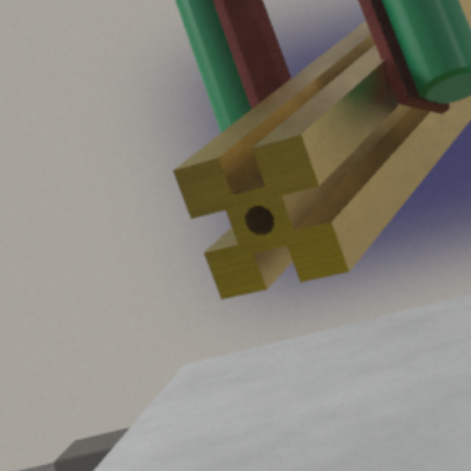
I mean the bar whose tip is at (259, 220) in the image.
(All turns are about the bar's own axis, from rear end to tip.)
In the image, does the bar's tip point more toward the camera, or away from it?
Toward
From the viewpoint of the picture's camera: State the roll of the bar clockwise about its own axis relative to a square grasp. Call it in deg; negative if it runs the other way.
+16
